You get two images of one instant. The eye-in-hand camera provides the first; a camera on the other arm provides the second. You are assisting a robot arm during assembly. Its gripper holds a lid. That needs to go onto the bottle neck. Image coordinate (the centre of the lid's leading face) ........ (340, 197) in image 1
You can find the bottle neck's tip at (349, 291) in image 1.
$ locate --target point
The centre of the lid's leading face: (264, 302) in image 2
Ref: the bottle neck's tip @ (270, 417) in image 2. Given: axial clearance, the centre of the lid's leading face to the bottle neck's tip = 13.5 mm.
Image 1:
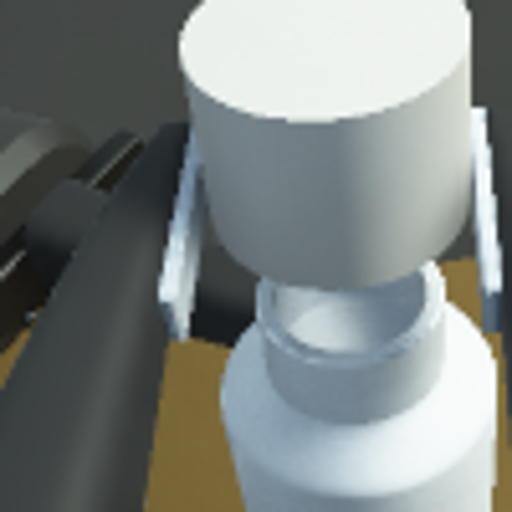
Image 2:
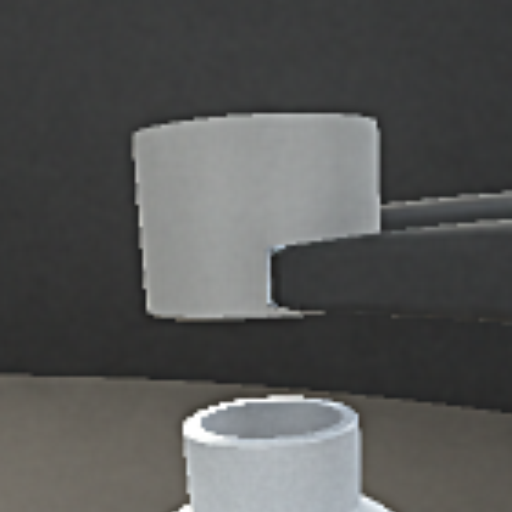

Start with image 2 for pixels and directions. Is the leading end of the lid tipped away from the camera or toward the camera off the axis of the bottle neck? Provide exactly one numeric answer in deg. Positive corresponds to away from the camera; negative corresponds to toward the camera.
0

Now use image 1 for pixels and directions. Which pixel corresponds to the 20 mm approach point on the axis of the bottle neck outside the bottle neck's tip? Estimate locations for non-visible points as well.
(335, 146)

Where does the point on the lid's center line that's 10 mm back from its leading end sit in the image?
(333, 117)

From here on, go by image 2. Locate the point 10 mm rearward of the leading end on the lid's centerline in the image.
(259, 213)

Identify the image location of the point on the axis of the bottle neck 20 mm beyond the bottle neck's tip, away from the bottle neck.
(261, 244)

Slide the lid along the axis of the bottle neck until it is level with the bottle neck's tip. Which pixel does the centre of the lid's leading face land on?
(270, 417)

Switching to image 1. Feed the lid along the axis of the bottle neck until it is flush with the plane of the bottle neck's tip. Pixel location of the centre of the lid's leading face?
(349, 291)
